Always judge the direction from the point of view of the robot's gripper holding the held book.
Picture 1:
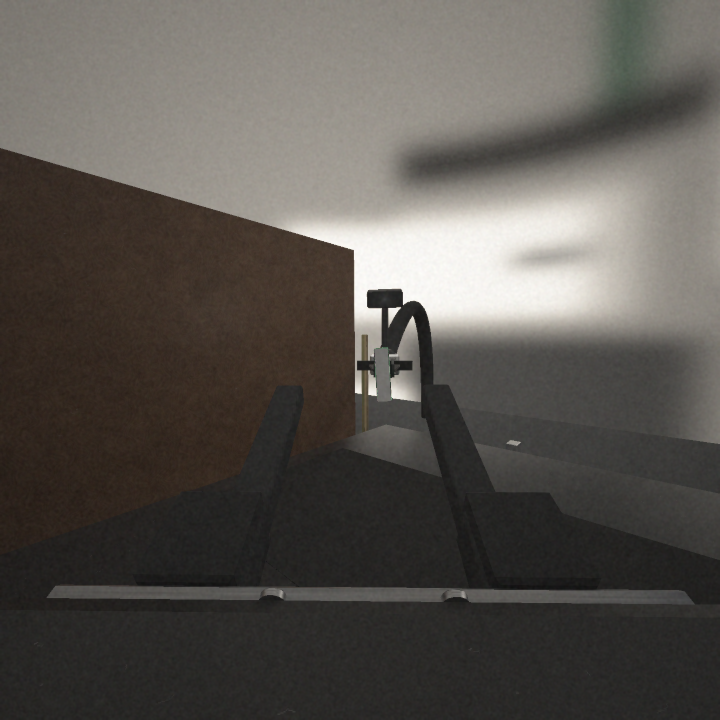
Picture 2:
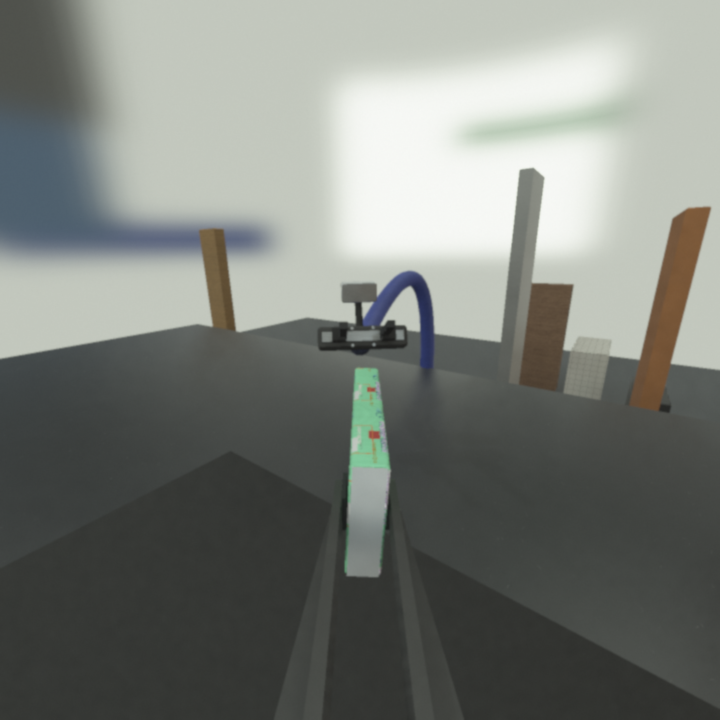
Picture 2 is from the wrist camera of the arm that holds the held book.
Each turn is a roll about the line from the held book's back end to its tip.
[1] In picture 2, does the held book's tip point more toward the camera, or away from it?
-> away
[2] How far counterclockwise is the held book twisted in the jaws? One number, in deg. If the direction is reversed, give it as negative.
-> -4
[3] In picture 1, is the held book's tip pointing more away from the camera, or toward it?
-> toward
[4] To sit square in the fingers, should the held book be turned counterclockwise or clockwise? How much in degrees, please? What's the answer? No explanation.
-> counterclockwise, 4°
